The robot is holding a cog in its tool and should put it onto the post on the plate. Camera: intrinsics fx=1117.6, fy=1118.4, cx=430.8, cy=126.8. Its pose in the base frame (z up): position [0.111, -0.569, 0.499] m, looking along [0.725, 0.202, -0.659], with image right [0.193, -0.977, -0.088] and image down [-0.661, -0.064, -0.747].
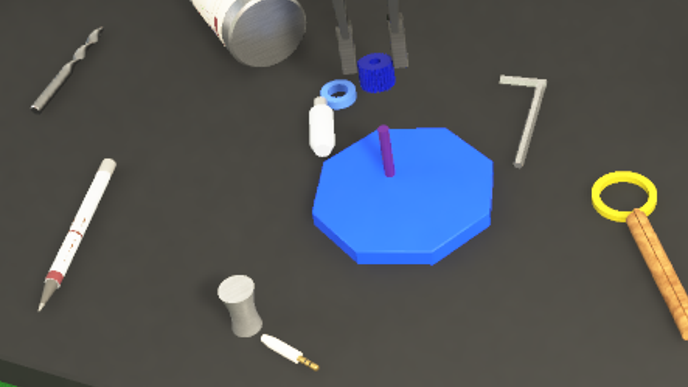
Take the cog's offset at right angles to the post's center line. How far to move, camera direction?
41 mm toward the camera.
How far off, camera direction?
41 mm too far from the camera.
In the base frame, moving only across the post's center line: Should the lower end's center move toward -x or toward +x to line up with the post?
-x
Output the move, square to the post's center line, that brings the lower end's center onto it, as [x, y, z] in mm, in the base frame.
[-38.9, -12.0, 0.0]
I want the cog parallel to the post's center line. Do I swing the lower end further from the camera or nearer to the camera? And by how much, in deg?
Further, 9°
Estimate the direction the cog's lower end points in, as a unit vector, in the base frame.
[-0.15, -0.04, -0.99]
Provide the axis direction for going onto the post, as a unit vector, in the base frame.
[0.00, 0.00, -1.00]
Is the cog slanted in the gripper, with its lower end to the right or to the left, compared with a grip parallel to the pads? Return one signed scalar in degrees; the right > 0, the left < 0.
0
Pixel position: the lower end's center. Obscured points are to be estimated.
(378, 83)
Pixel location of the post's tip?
(383, 128)
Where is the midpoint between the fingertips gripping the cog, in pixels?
(375, 67)
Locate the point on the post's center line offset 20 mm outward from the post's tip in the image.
(379, 103)
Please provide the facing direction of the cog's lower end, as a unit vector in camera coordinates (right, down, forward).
[0.10, 0.84, 0.53]
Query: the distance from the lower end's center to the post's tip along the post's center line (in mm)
3 mm
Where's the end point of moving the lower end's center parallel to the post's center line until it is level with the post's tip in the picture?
(378, 87)
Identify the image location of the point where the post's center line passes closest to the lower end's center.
(382, 125)
